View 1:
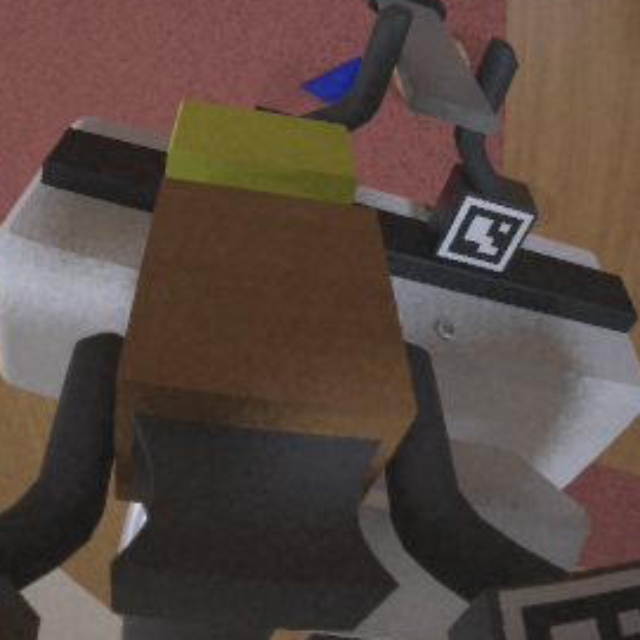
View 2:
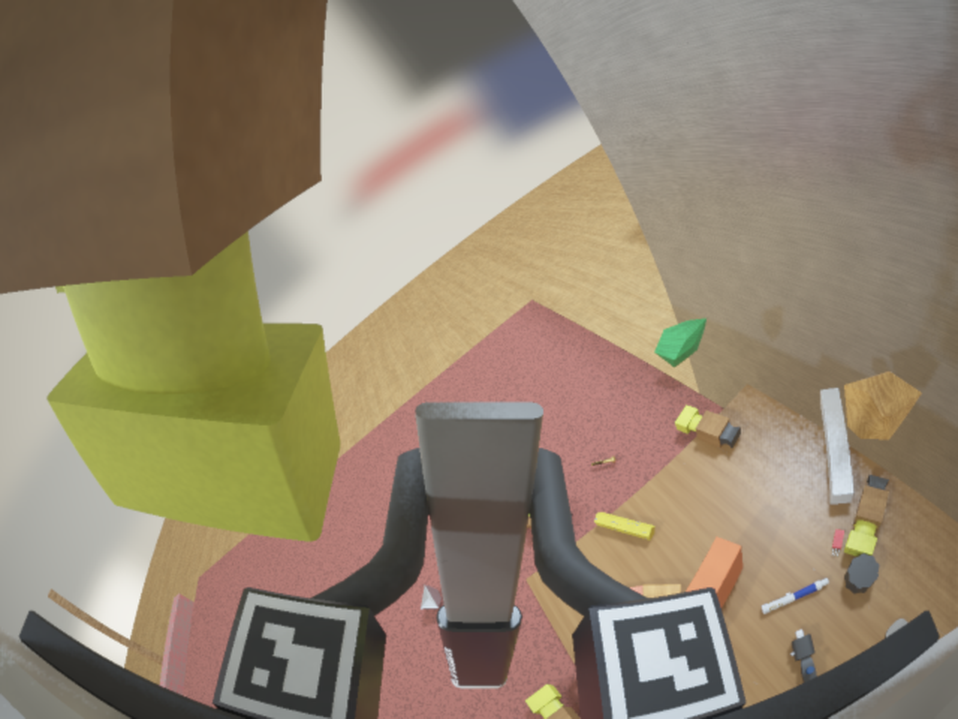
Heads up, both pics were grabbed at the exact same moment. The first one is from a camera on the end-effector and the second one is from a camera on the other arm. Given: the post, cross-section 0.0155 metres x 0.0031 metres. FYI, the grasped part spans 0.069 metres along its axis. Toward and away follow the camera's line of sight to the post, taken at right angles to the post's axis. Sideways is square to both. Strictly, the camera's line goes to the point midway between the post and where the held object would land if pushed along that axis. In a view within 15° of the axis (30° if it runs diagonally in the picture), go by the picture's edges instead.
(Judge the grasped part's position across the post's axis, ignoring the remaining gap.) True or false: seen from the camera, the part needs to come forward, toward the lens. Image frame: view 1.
True

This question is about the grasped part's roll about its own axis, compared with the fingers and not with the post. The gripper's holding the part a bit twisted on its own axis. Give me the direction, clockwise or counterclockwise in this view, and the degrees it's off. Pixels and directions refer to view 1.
Clockwise, 8.6°

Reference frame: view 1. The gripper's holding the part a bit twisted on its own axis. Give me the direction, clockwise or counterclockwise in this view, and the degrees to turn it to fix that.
Counterclockwise, 8.6°

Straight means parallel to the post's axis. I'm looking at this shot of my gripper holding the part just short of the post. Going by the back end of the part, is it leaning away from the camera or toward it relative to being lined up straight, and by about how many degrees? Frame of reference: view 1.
Away from the camera, 3.9°

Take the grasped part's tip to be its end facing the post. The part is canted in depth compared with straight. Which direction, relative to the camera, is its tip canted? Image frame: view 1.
Toward the camera

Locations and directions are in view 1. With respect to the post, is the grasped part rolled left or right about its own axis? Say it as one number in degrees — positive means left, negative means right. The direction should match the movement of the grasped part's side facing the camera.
3.9

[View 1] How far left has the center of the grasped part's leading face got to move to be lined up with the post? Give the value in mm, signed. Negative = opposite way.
-30.7

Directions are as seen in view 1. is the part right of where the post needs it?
no

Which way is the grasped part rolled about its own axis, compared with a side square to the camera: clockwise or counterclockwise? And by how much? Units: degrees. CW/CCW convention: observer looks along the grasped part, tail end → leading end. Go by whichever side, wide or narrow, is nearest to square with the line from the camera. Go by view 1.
8.7° clockwise

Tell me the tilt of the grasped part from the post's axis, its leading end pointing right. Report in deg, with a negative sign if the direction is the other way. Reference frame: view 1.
-4.3

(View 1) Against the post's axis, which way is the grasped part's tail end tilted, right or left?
right

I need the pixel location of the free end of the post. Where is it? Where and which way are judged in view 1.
(454, 114)

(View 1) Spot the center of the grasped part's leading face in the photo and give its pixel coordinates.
(258, 148)

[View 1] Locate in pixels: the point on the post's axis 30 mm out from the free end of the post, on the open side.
(496, 223)

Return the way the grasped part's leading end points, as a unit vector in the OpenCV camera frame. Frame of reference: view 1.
[0.03, -0.59, 0.81]

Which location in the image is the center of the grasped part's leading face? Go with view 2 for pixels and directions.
(220, 476)

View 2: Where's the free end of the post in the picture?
(479, 410)

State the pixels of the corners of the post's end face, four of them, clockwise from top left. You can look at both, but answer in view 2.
(417, 402), (541, 402), (544, 418), (414, 418)

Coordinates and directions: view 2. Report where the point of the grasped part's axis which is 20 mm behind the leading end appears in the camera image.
(154, 308)

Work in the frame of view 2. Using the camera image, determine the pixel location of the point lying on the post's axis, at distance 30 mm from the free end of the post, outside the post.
(479, 141)

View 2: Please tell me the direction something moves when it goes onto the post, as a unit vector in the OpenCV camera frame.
[0.00, 0.83, 0.56]

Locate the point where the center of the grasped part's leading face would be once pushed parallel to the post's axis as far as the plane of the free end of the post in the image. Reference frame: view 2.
(226, 485)

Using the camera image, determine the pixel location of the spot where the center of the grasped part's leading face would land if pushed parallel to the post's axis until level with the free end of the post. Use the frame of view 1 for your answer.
(259, 143)
